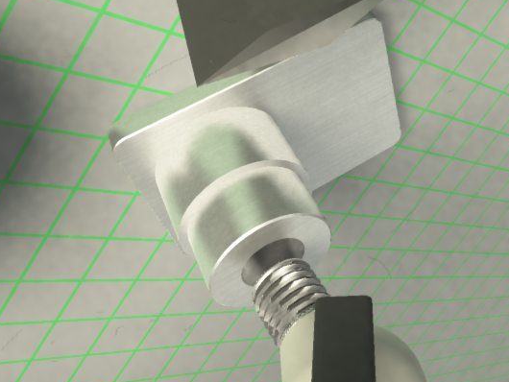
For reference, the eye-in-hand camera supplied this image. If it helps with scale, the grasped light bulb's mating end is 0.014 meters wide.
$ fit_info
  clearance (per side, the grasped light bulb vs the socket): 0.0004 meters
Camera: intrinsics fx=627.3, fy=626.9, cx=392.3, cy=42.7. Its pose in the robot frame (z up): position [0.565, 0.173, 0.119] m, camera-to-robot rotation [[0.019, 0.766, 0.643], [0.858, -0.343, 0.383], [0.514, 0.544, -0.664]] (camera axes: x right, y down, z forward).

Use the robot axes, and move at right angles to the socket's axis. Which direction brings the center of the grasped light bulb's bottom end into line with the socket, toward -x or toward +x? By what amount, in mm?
0.2 mm +x
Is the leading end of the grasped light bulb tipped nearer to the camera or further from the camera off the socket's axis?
further
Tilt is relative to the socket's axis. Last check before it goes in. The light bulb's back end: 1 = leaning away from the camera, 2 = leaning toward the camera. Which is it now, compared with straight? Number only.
2
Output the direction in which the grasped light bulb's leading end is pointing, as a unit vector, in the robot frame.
[0.07, -0.08, -0.99]
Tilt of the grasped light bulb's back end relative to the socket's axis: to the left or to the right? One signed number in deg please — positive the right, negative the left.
4.7
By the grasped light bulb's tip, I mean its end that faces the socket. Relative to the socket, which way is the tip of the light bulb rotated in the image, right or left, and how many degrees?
Left, 4.7 degrees
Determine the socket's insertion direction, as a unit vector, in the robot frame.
[0.00, 0.00, -1.00]
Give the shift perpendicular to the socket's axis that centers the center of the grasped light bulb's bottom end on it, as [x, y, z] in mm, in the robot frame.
[0.2, 0.7, 0.0]
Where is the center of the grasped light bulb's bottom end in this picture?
[279, 282]
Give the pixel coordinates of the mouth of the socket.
[273, 262]
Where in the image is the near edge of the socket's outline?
[265, 245]
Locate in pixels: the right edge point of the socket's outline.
[303, 244]
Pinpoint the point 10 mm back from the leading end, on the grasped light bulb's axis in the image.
[302, 317]
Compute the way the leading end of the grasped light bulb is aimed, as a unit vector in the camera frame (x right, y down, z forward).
[-0.58, -0.46, 0.67]
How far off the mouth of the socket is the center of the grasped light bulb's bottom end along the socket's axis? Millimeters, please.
5.1 mm
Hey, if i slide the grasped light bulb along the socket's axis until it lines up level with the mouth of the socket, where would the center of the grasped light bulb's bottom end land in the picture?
[270, 263]
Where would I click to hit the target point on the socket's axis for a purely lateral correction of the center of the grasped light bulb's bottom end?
[283, 281]
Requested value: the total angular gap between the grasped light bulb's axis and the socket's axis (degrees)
5.8
